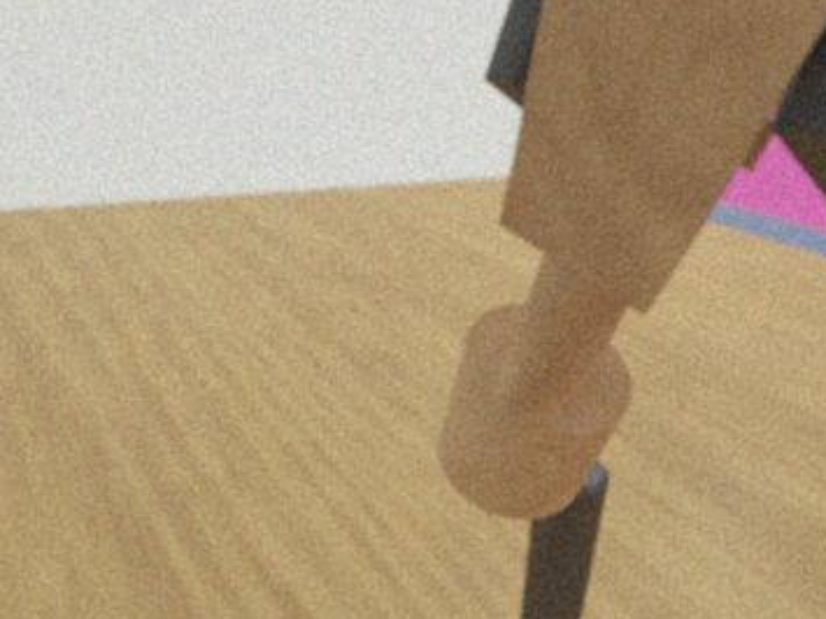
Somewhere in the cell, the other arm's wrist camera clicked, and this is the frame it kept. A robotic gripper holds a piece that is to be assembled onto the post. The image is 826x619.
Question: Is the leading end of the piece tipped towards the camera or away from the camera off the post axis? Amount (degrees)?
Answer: Away, 16.8 deg
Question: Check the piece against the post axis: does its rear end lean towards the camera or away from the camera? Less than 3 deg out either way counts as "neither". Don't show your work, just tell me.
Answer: Towards
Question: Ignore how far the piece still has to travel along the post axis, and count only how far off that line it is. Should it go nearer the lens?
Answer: No
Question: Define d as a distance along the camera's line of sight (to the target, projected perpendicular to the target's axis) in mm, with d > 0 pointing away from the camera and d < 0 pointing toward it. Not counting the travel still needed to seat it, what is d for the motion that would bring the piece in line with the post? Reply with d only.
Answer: 10
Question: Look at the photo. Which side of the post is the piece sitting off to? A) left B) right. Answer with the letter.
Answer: A
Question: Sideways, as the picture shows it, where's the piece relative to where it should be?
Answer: Too far left
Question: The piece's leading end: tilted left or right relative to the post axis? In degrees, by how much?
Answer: Left, 12.4 deg
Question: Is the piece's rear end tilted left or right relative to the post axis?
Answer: Right
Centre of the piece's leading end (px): (512, 458)
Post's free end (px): (574, 467)
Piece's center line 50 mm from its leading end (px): (629, 190)
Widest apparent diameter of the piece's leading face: 149 px
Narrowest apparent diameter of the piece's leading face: 112 px
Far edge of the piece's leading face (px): (525, 407)
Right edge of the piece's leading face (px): (581, 477)
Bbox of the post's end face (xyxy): [543, 450, 605, 485]
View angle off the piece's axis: 39.7 deg
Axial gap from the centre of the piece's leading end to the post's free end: 7 mm
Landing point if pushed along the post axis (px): (509, 492)
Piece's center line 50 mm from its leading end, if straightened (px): (542, 114)
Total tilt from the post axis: 20.8 deg
